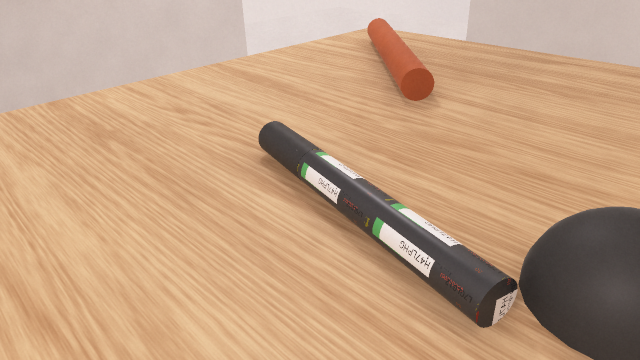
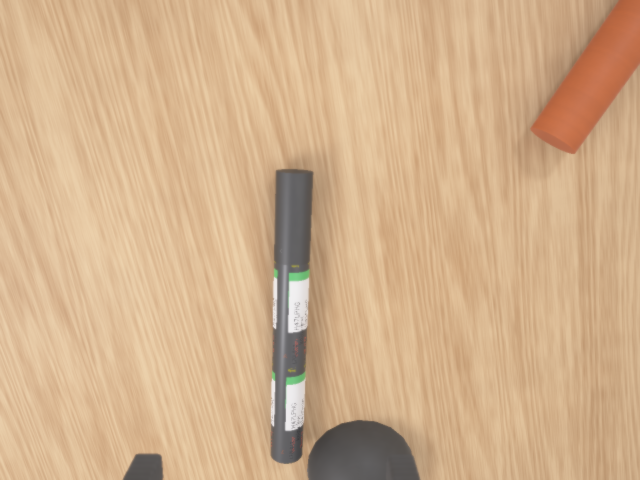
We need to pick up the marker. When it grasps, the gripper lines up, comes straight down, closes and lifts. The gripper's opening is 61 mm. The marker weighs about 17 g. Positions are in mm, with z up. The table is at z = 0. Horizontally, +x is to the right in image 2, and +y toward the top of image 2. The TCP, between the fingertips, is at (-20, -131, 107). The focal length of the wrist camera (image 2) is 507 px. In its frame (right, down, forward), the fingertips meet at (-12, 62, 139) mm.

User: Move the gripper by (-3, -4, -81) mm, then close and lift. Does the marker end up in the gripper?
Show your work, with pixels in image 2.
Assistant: Open fingertips: (211, 346) and (353, 346)
Their height above the table: 26 mm
Way in: clear.
Between the pads: nothing. They close 10 mm short of it.
Answer: No.

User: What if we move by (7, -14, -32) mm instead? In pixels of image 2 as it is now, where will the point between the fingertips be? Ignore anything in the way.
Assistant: (303, 437)

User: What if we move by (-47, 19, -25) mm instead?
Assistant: (129, 359)
